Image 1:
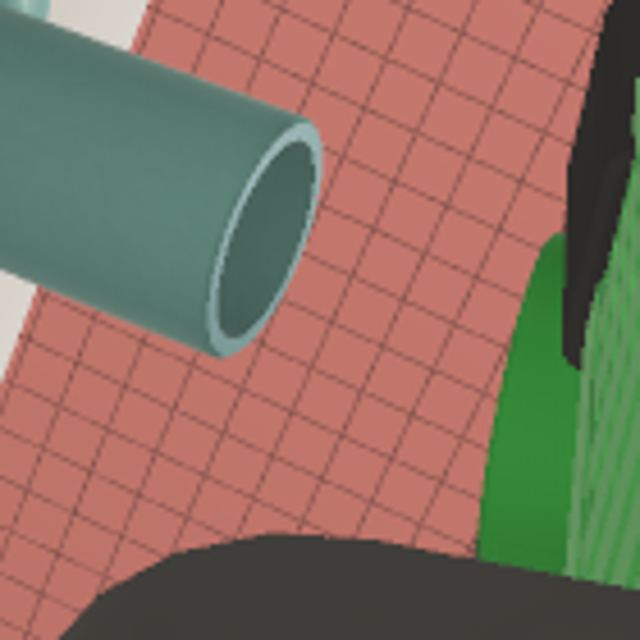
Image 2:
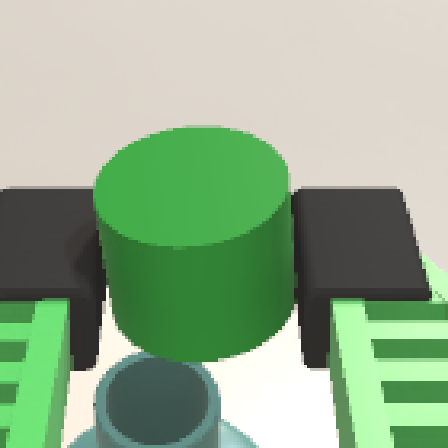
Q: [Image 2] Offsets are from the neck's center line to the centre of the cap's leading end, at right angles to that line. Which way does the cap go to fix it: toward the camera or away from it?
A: Toward the camera, 2 mm.
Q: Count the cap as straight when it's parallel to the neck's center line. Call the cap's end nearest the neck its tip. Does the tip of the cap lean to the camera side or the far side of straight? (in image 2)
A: It leans to the camera side, by 10°.
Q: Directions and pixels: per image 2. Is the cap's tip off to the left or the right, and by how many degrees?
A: The right, 5°
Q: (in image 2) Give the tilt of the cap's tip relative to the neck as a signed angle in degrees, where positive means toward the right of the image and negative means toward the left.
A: +5°
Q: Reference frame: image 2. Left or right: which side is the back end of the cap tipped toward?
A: Left
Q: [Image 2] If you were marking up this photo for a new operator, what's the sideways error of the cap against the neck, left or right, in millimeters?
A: Right, 5 mm
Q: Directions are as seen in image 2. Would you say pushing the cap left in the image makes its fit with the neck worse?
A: No
